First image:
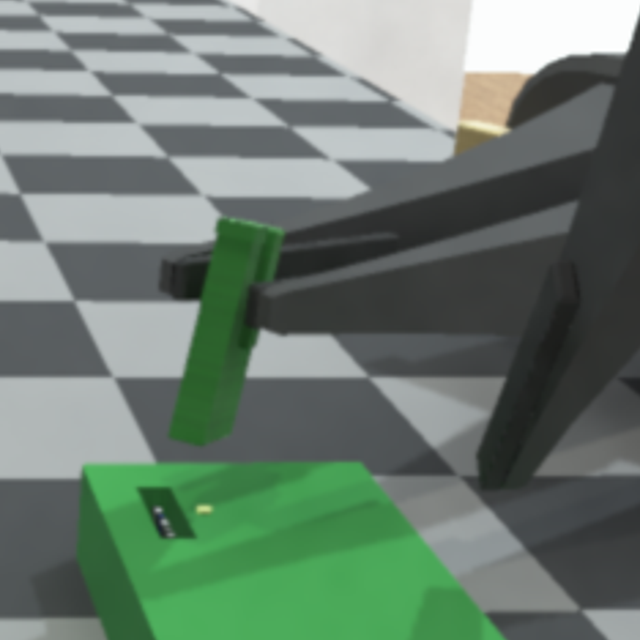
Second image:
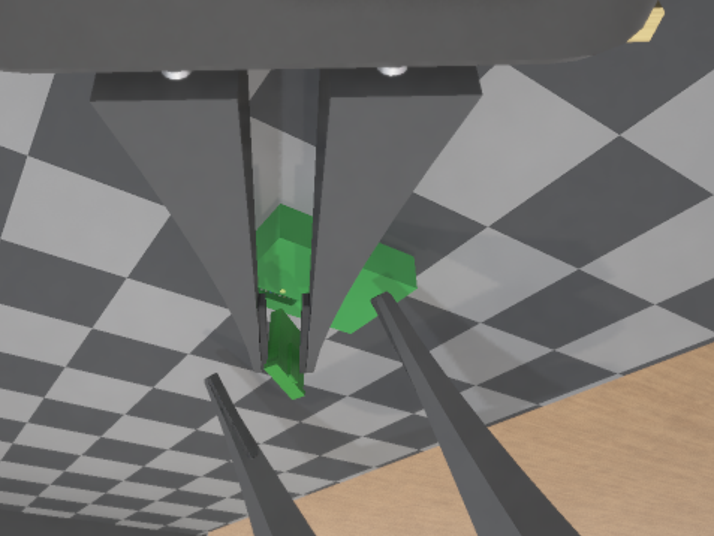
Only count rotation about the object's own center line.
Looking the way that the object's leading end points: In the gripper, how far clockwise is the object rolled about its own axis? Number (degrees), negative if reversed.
-30.7
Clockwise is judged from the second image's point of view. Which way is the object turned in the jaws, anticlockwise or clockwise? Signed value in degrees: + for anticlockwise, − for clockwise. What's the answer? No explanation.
30.7
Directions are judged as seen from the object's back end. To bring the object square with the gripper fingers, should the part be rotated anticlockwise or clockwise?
clockwise
